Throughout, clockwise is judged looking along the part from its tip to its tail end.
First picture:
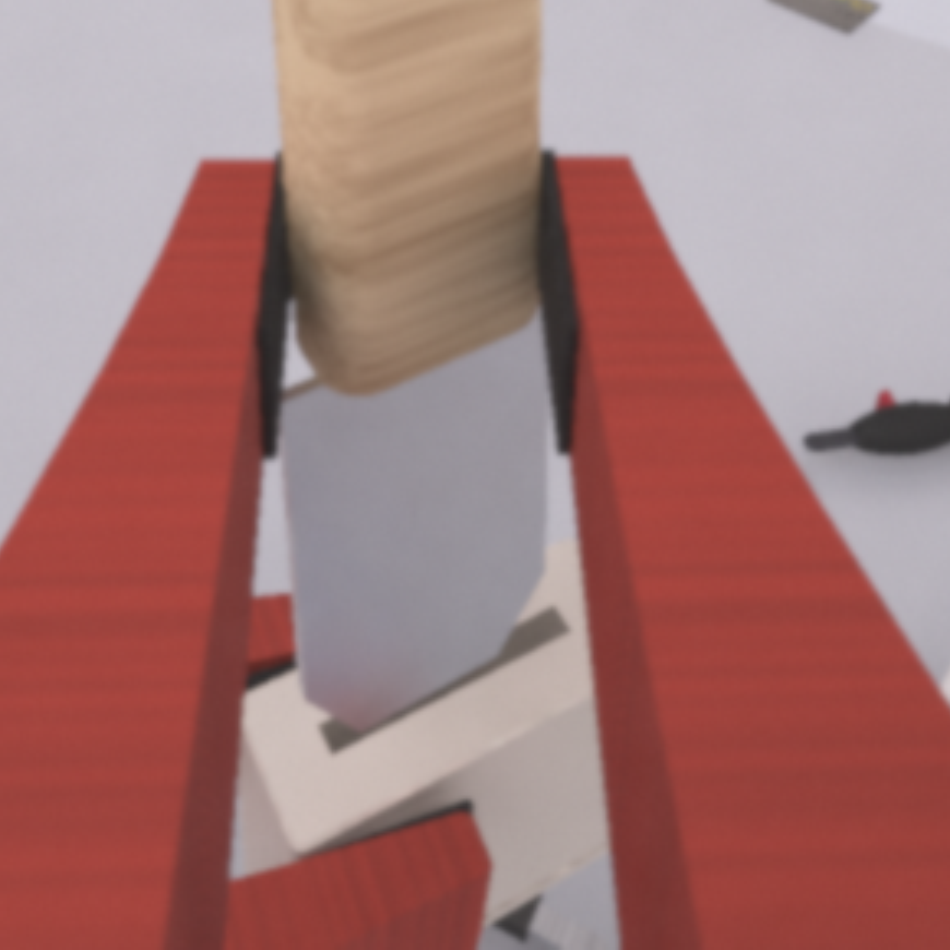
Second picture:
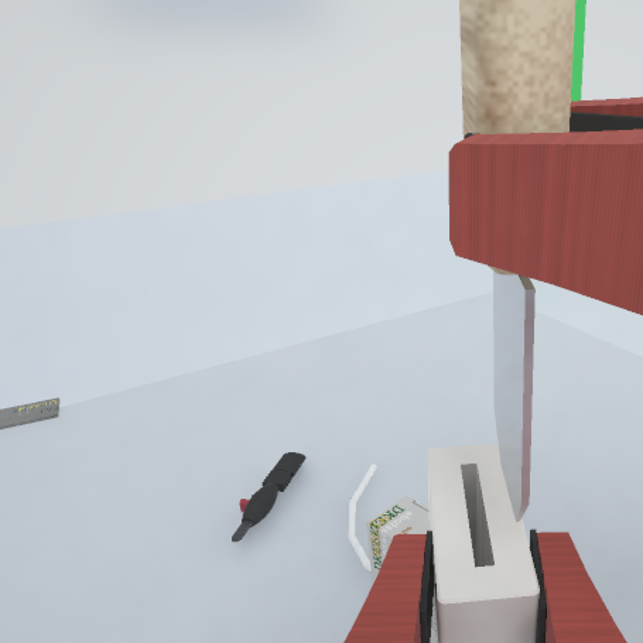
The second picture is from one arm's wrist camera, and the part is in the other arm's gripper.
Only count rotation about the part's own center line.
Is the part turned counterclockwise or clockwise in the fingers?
Clockwise
